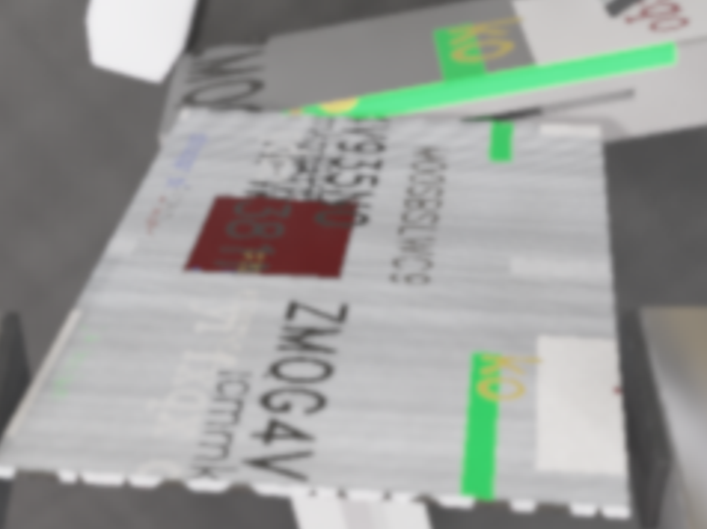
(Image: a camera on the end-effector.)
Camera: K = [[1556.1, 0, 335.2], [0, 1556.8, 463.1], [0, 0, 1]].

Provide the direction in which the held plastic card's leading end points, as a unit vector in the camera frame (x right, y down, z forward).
[0.11, -0.54, 0.83]

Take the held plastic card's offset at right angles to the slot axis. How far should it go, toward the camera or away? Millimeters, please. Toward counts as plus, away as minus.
-3.8 mm

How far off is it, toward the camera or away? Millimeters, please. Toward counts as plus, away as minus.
+3.8 mm

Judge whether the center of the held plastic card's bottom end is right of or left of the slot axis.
left

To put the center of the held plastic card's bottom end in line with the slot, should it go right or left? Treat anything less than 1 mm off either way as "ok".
right

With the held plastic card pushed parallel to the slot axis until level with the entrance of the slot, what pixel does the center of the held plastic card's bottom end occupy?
(387, 108)

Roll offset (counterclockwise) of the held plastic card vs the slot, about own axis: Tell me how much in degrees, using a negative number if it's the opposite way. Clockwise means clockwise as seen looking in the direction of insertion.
-10.4

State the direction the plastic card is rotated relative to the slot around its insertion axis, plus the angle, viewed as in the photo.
clockwise, 10.4°

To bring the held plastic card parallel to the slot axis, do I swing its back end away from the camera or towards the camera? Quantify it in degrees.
towards, 0.1°

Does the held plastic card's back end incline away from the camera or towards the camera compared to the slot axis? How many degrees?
away, 0.1°

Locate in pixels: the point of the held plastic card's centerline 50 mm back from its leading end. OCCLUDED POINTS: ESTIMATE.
(347, 296)

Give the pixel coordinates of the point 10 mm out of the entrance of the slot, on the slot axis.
(433, 157)

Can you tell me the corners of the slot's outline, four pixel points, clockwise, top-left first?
(234, 159), (626, 89), (627, 99), (236, 169)

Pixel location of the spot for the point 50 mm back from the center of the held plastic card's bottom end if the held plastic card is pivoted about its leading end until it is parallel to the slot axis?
(408, 287)

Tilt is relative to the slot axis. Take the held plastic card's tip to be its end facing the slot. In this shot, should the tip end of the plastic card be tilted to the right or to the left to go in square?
It should be tilted to the left.

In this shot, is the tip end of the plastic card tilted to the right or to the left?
It's tilted to the right.

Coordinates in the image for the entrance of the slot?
(429, 130)

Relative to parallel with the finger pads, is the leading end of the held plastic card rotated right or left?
right

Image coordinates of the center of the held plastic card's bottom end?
(389, 120)
